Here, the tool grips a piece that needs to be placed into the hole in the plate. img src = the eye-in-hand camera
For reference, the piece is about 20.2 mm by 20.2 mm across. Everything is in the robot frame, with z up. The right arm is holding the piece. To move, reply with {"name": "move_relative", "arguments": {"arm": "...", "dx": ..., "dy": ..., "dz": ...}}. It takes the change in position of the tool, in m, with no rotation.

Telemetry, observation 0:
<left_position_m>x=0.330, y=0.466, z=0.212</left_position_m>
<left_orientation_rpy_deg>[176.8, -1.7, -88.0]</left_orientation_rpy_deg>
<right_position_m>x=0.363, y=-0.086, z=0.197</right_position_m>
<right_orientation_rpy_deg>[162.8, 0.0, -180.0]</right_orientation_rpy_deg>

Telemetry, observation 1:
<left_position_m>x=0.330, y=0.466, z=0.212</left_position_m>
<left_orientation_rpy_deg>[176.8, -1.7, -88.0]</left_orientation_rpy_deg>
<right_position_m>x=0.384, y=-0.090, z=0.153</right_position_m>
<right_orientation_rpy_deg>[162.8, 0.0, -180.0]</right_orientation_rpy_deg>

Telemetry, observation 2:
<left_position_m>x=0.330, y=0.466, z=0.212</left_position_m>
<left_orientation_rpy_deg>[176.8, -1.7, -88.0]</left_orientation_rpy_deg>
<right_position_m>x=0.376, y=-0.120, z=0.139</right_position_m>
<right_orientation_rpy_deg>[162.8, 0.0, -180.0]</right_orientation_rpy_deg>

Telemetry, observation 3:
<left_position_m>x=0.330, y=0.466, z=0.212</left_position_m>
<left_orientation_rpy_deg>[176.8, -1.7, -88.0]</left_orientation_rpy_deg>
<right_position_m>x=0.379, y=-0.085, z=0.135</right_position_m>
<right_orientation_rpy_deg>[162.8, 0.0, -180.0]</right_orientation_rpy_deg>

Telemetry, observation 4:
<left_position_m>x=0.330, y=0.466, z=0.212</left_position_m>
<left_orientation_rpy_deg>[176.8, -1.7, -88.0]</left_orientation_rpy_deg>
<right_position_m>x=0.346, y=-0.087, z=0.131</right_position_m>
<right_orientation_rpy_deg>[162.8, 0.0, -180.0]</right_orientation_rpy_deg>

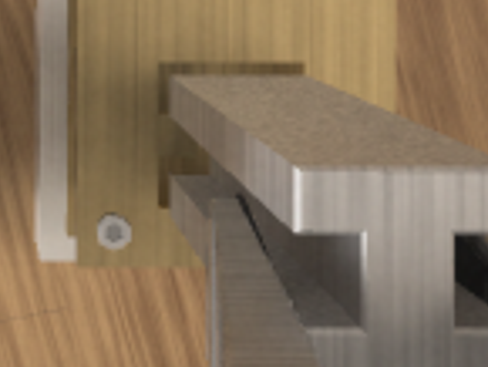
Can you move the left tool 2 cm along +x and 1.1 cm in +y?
{"name": "move_relative", "arguments": {"arm": "left", "dx": 0.020, "dy": 0.011, "dz": 0.000}}
